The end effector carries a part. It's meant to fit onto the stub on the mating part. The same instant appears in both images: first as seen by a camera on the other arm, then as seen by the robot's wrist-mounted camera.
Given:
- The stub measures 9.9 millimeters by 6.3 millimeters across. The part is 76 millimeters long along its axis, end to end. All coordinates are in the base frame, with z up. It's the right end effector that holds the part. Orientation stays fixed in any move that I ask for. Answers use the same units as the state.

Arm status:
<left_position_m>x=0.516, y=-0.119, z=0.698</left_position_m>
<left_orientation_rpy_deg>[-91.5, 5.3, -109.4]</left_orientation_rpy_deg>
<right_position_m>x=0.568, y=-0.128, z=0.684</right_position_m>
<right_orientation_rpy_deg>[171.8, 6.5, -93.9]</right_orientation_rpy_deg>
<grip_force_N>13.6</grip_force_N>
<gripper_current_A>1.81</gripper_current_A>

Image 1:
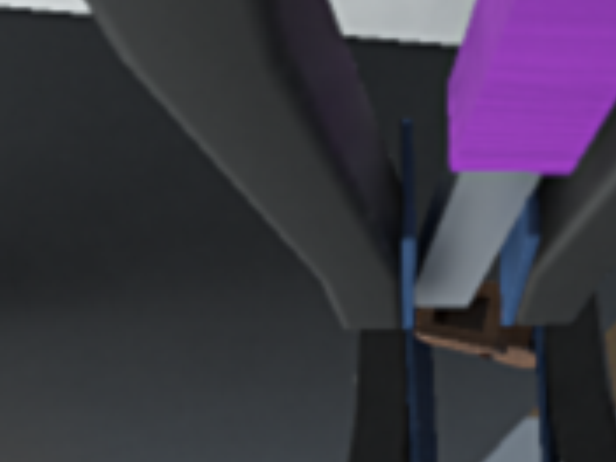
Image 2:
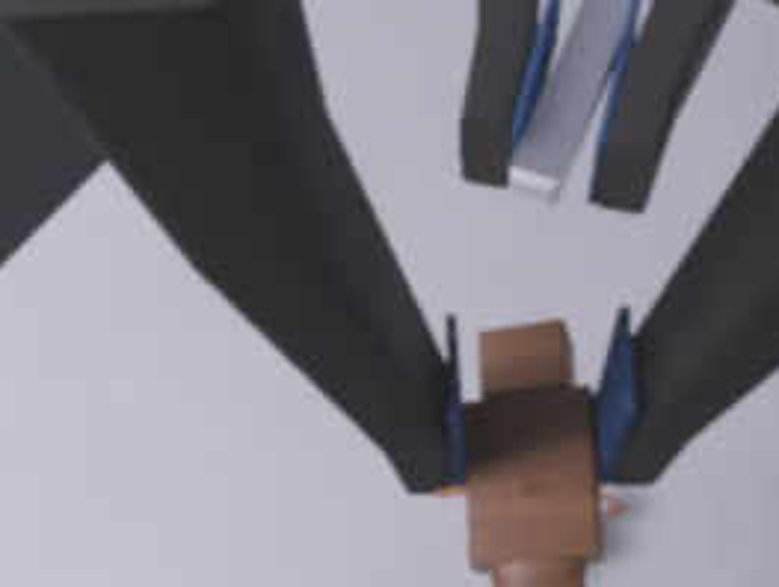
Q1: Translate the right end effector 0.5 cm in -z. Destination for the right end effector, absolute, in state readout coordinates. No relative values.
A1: x=0.568, y=-0.128, z=0.679
